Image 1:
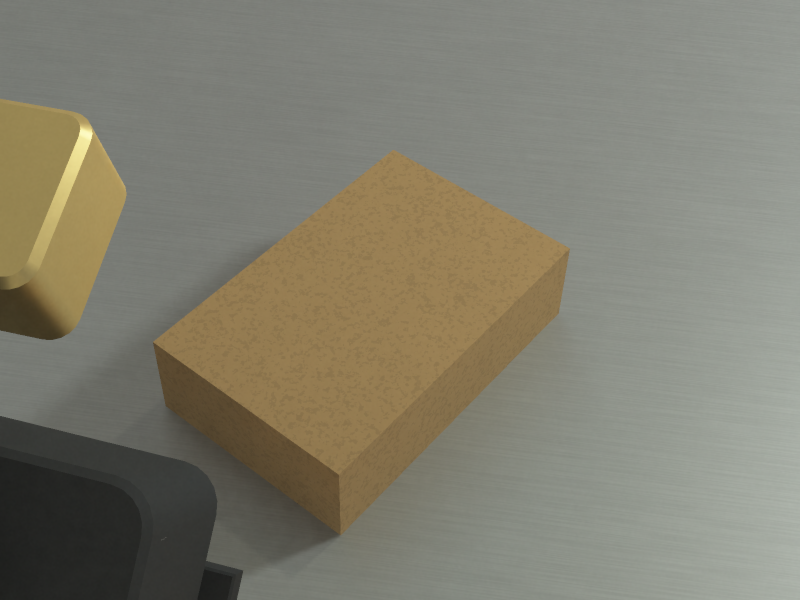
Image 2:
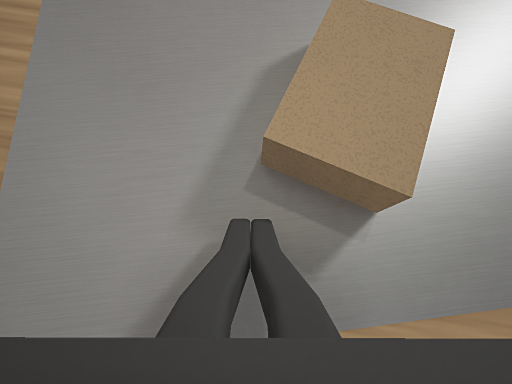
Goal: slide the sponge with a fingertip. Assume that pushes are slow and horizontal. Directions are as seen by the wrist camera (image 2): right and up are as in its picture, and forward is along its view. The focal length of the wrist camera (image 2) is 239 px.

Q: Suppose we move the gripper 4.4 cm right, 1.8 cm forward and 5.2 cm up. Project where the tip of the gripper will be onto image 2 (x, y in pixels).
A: (331, 129)

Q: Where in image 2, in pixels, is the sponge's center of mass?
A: (356, 97)

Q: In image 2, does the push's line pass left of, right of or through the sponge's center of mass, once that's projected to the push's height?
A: Through it

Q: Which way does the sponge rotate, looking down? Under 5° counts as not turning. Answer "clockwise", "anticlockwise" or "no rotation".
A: no rotation

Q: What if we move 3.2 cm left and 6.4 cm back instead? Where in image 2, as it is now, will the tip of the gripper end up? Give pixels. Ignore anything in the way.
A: (81, 282)

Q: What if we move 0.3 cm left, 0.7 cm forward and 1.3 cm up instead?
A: (245, 201)

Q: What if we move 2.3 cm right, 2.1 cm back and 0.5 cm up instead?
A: (308, 225)

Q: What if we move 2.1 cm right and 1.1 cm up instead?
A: (296, 206)
